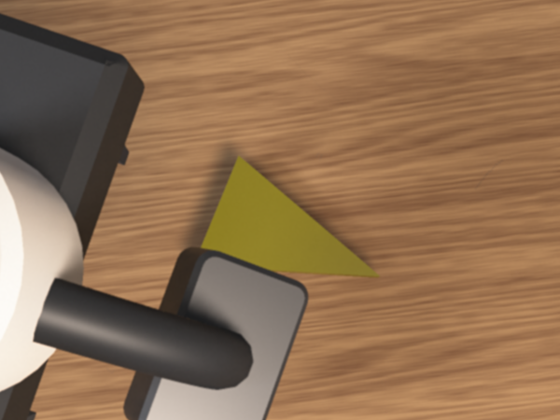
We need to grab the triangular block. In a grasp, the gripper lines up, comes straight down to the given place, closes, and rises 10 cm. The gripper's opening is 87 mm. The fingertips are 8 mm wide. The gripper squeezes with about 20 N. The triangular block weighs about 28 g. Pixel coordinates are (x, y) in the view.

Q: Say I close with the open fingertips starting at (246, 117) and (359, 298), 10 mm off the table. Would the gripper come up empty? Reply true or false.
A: false
